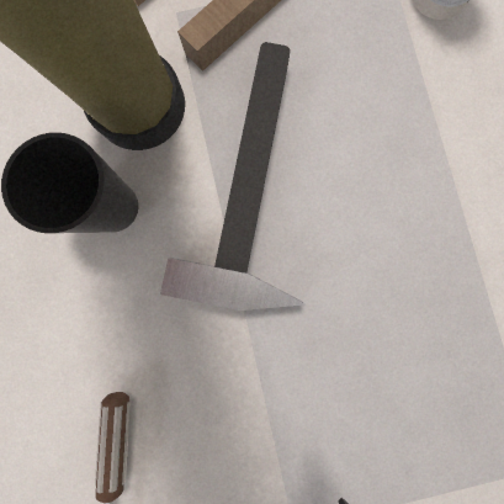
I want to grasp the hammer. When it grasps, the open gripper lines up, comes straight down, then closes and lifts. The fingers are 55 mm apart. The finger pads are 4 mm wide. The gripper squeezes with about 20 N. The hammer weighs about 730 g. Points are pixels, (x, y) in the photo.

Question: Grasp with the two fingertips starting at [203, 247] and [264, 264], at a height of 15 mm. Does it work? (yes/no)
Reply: yes
